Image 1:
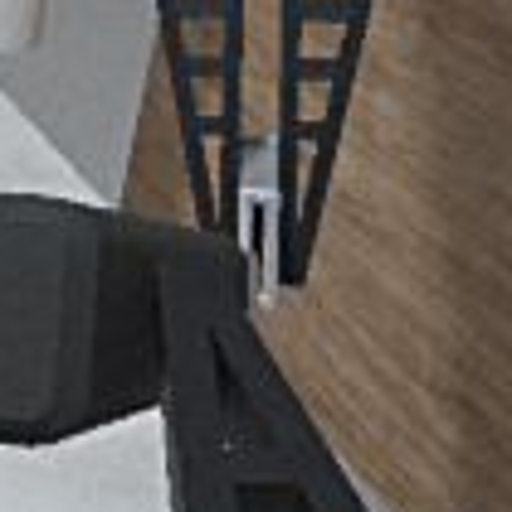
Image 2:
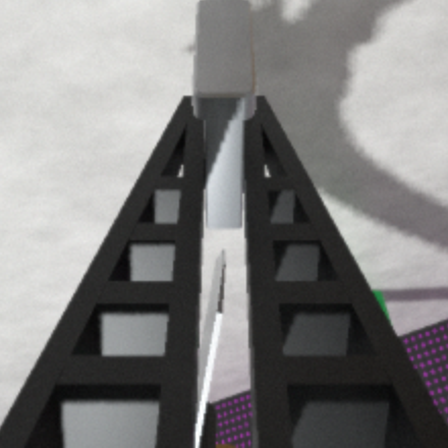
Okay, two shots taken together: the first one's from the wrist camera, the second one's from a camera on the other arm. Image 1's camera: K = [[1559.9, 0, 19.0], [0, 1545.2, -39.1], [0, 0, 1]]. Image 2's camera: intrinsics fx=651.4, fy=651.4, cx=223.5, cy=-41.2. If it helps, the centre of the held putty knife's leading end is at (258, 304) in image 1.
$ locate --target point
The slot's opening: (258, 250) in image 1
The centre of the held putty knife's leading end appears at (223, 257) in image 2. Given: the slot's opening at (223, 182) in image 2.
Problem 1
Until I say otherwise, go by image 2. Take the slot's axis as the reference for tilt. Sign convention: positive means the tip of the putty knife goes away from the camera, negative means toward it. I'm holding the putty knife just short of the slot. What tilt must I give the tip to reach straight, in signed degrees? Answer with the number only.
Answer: -18

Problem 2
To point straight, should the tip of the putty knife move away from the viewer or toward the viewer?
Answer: toward

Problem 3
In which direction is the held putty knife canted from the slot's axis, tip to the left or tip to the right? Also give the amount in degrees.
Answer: Right, 8°

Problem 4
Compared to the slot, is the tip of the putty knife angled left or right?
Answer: Right.

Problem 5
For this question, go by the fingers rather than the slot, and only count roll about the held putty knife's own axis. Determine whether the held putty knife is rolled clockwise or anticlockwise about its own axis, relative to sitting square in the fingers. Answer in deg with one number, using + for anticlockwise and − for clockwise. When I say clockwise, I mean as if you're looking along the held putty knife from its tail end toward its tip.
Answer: -4

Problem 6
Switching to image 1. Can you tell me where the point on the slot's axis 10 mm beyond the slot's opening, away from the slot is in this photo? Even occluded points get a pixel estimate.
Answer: (258, 269)

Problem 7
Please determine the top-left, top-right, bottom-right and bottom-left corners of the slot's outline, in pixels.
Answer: (252, 204), (265, 205), (263, 296), (250, 295)

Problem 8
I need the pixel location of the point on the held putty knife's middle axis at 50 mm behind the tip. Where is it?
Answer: (202, 307)

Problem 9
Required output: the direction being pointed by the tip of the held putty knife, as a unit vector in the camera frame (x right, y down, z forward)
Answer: [0.28, 0.20, 0.94]

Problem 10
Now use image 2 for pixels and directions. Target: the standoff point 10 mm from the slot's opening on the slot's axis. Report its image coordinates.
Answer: (223, 212)

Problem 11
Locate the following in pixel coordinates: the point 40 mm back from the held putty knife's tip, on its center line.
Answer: (199, 392)

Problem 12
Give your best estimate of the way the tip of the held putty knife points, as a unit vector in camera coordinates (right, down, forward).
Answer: [0.14, -0.94, -0.30]

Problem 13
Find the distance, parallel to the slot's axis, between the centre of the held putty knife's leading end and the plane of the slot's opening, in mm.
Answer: 26.8 mm

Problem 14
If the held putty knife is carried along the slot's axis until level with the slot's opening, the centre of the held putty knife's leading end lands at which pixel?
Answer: (224, 182)

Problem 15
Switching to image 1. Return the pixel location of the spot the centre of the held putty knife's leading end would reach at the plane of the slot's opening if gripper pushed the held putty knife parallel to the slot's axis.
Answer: (258, 250)

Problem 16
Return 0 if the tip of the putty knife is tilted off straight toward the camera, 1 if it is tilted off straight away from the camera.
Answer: 1

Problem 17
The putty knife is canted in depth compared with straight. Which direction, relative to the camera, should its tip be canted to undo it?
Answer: Toward the camera
